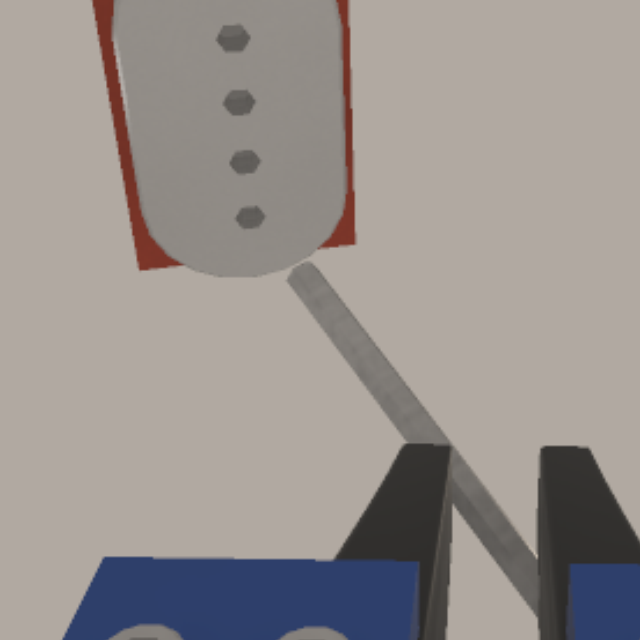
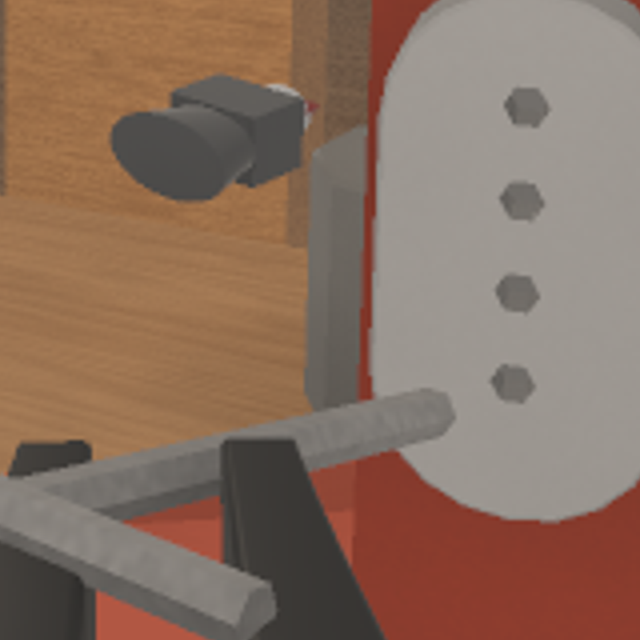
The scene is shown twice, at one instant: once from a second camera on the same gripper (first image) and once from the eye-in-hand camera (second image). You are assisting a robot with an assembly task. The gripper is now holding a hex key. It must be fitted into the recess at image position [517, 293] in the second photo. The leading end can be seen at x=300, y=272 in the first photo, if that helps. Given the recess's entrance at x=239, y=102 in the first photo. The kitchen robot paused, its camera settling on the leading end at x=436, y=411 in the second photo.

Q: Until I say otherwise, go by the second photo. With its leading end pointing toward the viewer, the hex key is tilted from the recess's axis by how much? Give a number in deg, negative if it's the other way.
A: -12

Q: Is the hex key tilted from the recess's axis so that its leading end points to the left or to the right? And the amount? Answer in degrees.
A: 25 degrees right

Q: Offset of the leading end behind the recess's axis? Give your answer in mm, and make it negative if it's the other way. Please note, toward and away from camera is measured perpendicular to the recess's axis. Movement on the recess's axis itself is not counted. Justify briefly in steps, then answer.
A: The second photo: leading end at x=436, y=411, recess at x=517, y=293
The first photo: leading end at x=300, y=272, recess at x=239, y=102
Let g be the gap along the axis, d the offset away from the second photo's camera, and s the offset to the right in the second photo
s ≈ -3.7 mm
In the second photo it looks 9.1 mm out along the axis: 0.42 g + 0.91 d + 0.02 s = 9.1
In the first photo it looks 17.0 mm out along the axis: 0.48 g - 0.85 d - 0.21 s = 17.0
Solving: g = 28.4 mm, d = -3.0 mm
=> -3.0

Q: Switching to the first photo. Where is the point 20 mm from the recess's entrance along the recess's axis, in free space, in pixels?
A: x=256, y=198

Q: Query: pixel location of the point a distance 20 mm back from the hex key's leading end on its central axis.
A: x=417, y=426

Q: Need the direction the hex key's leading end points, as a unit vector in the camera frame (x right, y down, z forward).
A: [-0.61, -0.67, 0.43]

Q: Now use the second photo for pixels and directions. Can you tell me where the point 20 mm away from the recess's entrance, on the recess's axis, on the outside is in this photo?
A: x=492, y=409

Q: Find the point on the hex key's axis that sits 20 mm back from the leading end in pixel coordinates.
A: x=272, y=451

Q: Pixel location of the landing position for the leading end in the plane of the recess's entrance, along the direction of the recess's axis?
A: x=481, y=247

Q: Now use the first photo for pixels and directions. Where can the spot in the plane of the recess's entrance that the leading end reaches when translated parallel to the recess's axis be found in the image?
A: x=269, y=127

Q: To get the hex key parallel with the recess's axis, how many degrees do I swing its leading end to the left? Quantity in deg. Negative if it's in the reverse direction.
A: -21

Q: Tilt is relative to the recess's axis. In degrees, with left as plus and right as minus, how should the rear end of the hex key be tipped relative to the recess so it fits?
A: +21°
